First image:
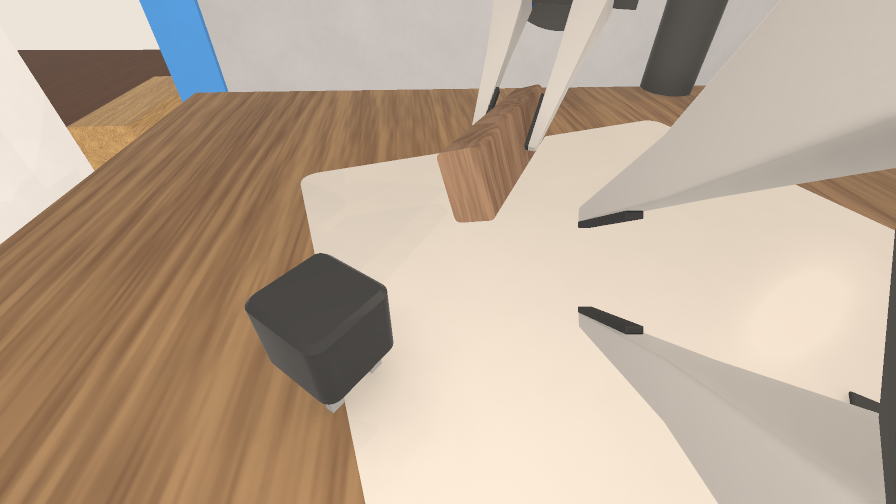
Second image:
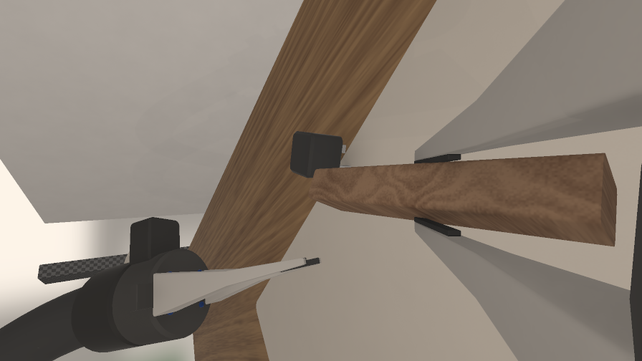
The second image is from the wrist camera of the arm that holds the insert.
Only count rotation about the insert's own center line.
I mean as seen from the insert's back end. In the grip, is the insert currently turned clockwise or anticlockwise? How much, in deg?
Clockwise, 20°

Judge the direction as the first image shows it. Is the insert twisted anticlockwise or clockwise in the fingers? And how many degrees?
Anticlockwise, 20°

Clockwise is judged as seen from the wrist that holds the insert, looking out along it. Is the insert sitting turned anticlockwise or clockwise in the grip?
Clockwise

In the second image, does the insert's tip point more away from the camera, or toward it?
Away
